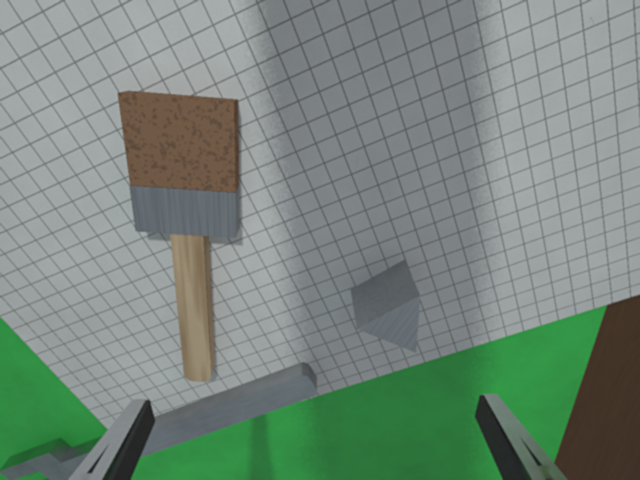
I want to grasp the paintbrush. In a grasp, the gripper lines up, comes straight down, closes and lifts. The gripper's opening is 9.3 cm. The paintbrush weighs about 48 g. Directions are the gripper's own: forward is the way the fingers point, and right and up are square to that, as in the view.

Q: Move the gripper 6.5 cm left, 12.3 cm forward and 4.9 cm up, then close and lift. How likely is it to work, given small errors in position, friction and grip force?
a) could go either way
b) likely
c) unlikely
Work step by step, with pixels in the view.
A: Open fingertips: (96, 144) and (278, 143)
Their height above the table: 0.4 cm
Way in: clear.
The fingers overlap it by 0.8 cm from their tips.
Width at the pads: 5.4 cm
Once gripped, the pads press on it about 5° from head-on.
Weight: about 48 g
Center of mass: (189, 226), 4.6 cm horizontally from the middle of where it's gripped
The pads can hold that.
Answer: b

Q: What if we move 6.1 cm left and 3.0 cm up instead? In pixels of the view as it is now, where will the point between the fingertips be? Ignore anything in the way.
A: (72, 326)
